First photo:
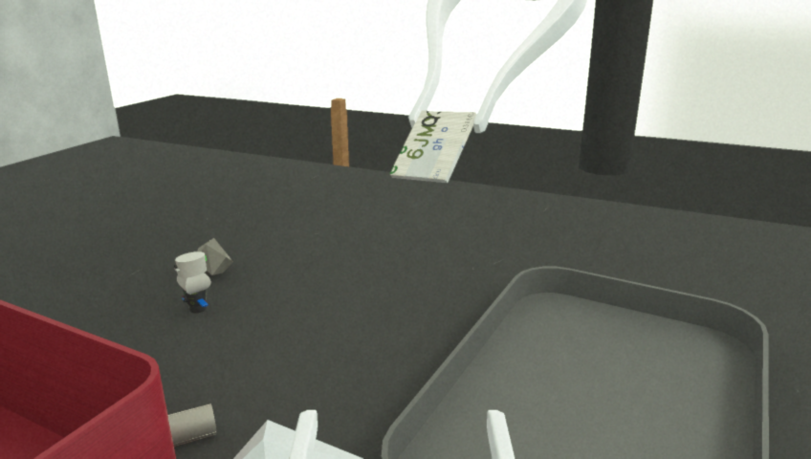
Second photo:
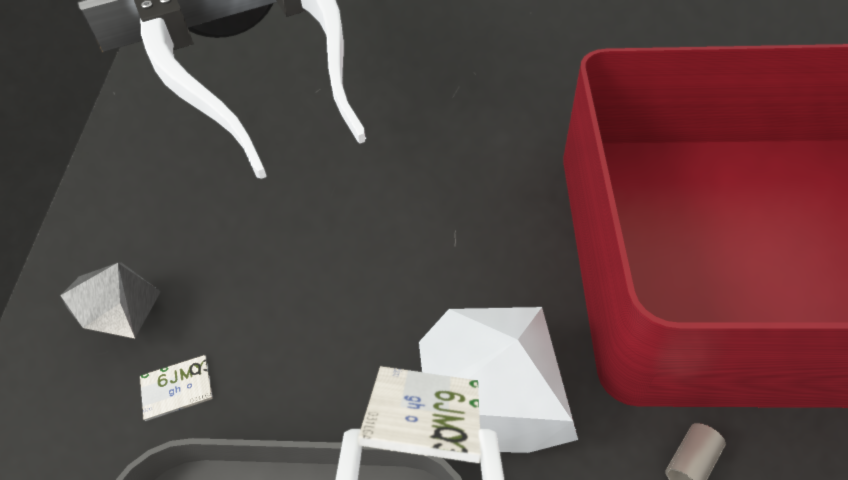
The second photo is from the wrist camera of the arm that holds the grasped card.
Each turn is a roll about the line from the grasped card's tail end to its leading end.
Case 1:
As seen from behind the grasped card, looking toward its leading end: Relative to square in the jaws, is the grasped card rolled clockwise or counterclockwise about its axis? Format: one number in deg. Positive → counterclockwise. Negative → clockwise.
-7
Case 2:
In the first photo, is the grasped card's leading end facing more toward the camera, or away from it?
toward
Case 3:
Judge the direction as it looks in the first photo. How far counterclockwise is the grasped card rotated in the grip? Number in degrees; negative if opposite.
7
